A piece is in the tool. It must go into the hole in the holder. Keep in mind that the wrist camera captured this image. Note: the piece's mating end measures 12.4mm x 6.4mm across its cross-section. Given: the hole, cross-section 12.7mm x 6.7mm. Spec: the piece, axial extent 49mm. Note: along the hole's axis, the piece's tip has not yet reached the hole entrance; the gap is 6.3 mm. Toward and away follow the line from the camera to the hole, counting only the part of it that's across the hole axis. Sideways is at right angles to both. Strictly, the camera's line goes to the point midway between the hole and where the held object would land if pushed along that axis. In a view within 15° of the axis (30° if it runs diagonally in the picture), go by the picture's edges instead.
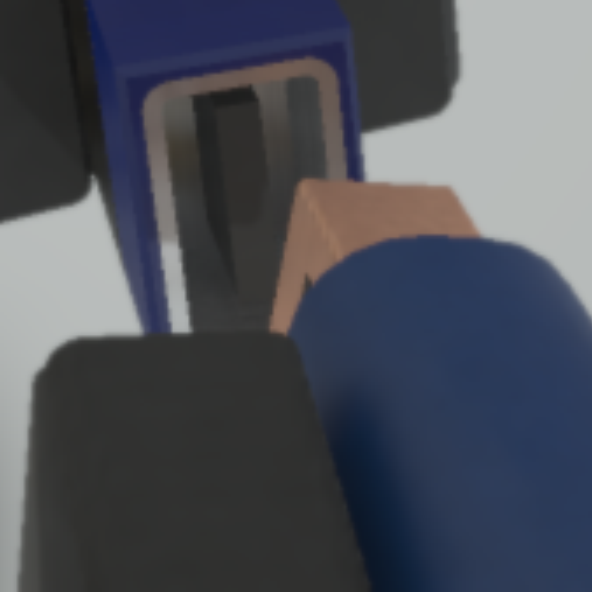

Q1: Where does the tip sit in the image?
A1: (348, 312)
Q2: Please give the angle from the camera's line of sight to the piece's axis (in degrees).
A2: 39
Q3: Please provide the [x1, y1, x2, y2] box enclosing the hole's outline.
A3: [159, 72, 343, 349]
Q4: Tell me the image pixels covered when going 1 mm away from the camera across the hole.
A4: 19.8
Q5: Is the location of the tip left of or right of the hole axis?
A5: Right
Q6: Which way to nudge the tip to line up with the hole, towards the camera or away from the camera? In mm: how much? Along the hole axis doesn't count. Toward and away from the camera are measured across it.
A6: 1 mm towards
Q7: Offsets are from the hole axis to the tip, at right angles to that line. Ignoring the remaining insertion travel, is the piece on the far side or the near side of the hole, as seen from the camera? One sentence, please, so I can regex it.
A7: It is on the far side.
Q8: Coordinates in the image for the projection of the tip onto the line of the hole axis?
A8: (291, 303)
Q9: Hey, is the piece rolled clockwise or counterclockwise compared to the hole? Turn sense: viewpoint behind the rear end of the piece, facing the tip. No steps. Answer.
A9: Clockwise
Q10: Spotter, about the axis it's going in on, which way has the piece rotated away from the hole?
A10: Clockwise
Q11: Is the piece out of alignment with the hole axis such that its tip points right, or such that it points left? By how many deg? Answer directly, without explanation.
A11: 1° left
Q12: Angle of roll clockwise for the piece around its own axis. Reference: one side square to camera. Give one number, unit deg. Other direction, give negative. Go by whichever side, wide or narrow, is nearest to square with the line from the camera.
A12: 32
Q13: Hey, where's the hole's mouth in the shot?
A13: (253, 214)
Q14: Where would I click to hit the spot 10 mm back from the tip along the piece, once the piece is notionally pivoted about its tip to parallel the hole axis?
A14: (426, 481)
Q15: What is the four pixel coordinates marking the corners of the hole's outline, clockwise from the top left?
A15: (159, 99), (317, 72), (343, 323), (192, 349)
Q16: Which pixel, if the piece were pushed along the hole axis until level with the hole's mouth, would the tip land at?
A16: (307, 222)
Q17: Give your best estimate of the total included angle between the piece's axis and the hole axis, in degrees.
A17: 1
